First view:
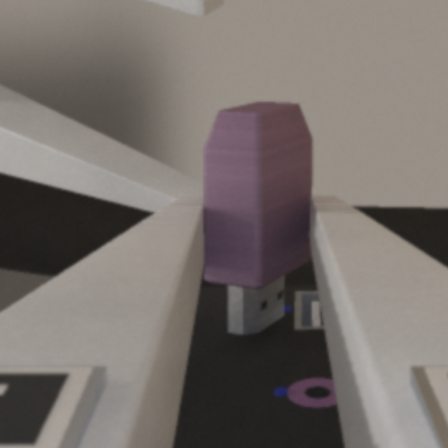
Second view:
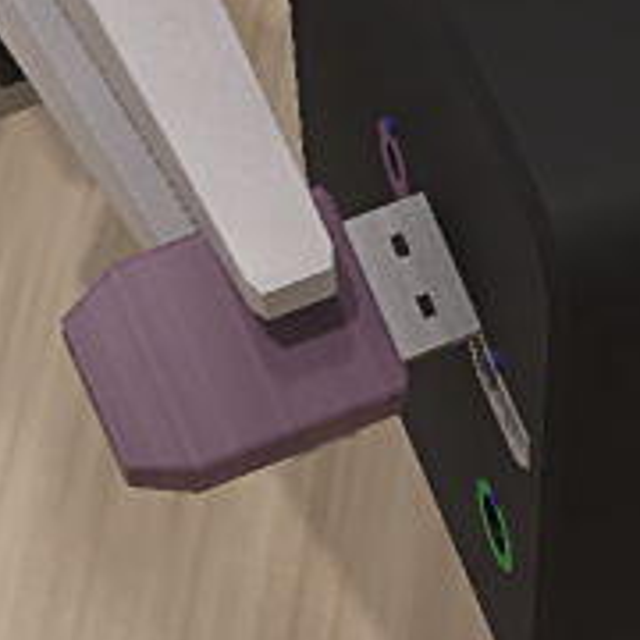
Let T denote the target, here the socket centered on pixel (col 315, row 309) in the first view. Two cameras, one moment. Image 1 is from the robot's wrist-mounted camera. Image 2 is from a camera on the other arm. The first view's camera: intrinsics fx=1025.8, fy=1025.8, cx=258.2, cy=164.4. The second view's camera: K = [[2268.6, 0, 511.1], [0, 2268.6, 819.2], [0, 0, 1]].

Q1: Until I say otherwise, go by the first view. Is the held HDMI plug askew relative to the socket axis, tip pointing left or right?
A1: left
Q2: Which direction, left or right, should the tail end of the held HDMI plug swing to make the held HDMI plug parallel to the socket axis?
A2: left
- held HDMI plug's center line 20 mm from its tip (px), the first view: (259, 205)
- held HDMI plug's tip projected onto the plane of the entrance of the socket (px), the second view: (466, 262)
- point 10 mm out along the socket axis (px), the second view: (400, 423)
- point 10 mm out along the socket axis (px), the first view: (314, 255)
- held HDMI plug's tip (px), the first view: (259, 323)
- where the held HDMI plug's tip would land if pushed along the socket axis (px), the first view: (260, 331)
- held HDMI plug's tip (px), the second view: (451, 266)
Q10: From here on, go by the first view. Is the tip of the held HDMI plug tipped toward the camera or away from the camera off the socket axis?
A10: toward
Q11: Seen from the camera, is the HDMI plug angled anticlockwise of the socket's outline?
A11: No
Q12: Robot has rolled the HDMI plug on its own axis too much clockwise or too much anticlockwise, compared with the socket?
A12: clockwise
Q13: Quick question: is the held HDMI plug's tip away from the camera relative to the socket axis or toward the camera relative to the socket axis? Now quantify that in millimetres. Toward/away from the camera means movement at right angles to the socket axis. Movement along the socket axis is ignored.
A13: 8.7 mm toward
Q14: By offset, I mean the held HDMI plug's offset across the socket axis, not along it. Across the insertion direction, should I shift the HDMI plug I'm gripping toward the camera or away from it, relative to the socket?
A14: I should shift it away from the camera.
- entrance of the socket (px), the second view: (497, 394)
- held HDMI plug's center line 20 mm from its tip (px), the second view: (257, 341)
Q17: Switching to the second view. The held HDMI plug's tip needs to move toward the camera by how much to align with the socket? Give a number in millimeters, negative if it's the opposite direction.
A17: -2.3
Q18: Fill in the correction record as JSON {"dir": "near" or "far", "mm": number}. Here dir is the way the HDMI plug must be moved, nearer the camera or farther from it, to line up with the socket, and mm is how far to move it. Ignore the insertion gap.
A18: {"dir": "far", "mm": 2.3}
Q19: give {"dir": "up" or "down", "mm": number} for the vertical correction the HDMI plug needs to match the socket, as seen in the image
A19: {"dir": "down", "mm": 12.8}
